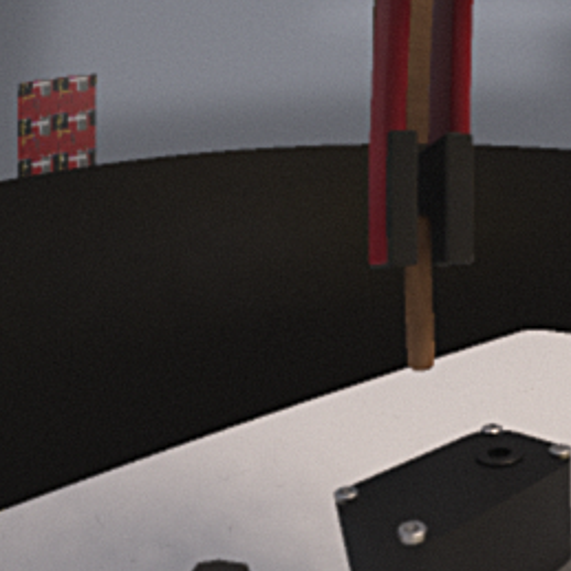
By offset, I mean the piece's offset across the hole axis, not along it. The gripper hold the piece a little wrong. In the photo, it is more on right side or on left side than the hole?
Left side
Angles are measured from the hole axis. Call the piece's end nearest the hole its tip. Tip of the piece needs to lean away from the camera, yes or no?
Yes
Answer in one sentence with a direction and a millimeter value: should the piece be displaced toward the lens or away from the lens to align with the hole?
It should be displaced 13.7 mm away from the lens.
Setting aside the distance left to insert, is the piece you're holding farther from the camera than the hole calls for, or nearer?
Nearer
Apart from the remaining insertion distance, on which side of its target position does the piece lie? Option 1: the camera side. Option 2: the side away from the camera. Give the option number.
1
